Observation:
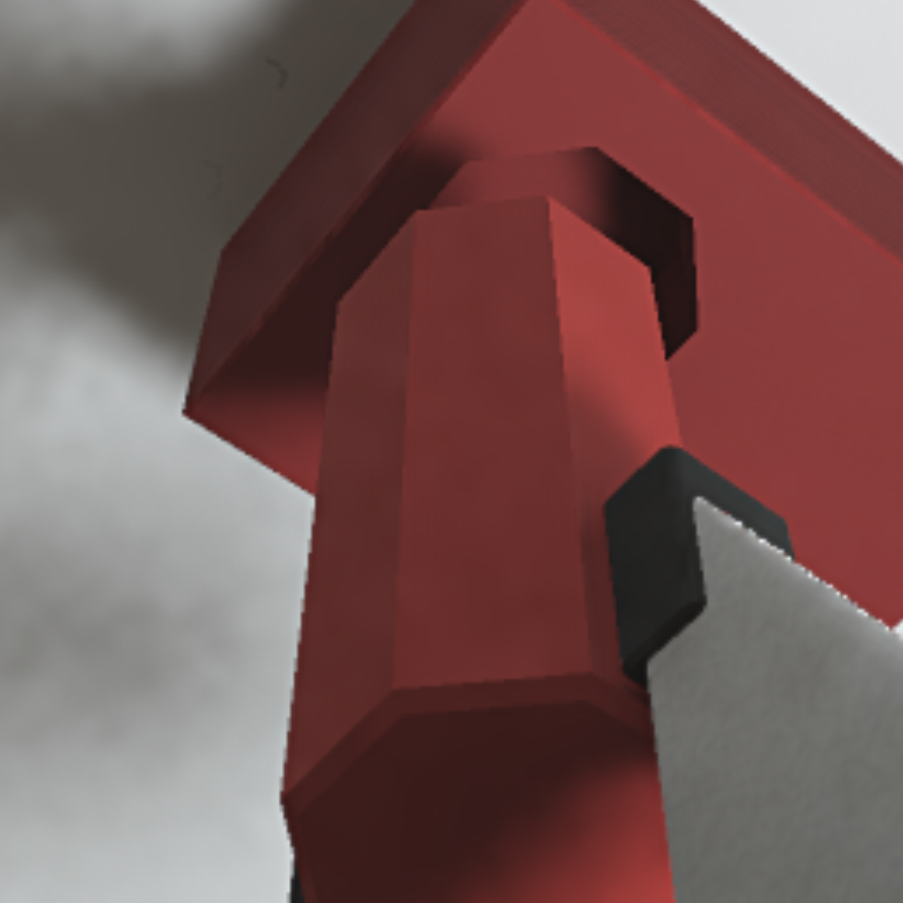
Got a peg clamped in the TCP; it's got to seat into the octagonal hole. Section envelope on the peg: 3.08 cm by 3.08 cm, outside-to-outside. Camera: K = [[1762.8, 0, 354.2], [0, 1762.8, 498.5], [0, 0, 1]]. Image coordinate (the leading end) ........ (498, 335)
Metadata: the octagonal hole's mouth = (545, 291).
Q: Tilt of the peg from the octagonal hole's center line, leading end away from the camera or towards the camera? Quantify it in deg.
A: 0 deg
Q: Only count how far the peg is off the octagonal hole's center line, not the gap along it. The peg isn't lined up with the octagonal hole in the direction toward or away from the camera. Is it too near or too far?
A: Too near
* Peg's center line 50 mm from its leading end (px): (509, 655)
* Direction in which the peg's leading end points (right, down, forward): [0.05, -0.58, 0.82]
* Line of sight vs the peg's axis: 30 deg
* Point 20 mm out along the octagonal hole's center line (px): (552, 387)
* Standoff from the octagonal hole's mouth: 16.4 mm
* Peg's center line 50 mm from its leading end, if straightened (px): (509, 655)
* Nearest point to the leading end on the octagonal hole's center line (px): (551, 368)
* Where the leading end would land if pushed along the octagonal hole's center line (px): (496, 260)
